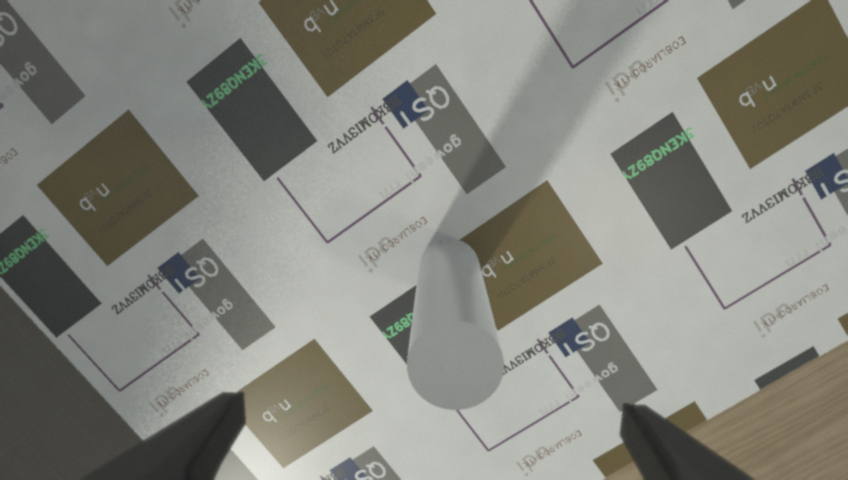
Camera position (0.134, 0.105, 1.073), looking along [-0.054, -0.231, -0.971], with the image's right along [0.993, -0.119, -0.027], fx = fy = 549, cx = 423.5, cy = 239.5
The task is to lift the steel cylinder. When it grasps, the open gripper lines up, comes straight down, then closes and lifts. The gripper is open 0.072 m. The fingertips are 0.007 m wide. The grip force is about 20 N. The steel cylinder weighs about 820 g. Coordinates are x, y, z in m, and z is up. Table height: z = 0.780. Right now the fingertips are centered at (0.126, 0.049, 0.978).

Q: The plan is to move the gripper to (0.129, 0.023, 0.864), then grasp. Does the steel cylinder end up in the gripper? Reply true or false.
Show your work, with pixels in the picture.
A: Open fingertips: (360, 313) and (538, 318)
Their height above the table: 0.084 m
Way in: clear.
The fingers overlap it by 0.035 m from their tips.
Width at the pads: 0.033 m
Once gripped, the pads press on it about 5° from head-on.
Weight: about 820 g
Center of mass: (451, 305), 0.005 m horizontally from the middle of where it's gripped
The pads can hold that.
Answer: true

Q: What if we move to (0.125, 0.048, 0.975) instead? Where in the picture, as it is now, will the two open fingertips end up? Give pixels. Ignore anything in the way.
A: (248, 402) and (610, 413)
